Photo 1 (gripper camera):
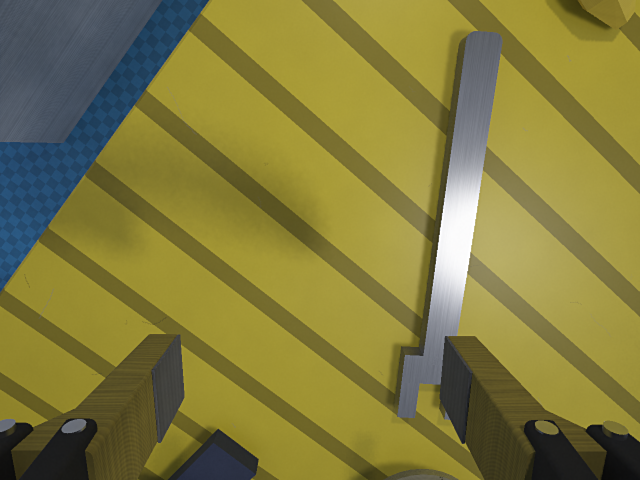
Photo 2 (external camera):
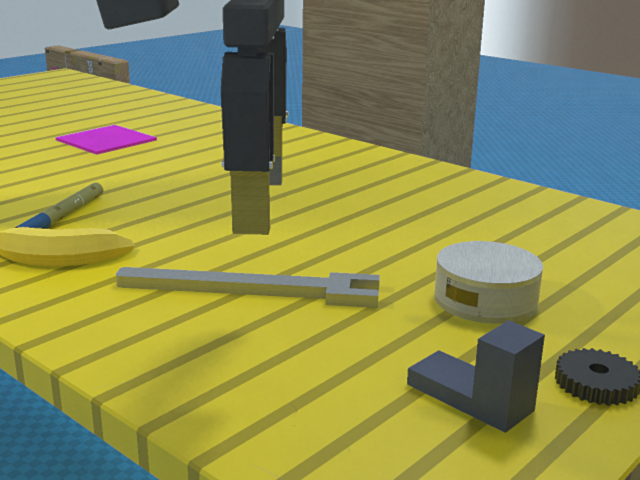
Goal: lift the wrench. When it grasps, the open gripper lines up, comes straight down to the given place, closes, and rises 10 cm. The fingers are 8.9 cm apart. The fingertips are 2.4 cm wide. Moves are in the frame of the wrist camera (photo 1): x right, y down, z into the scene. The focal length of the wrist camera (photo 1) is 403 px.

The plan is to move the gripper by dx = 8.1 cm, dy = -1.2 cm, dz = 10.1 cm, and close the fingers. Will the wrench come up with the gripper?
Yes.

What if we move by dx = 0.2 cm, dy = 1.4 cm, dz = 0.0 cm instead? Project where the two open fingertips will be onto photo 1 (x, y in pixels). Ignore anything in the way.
(187, 406) and (446, 407)

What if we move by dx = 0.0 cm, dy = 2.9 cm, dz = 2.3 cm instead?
(202, 421) and (424, 422)
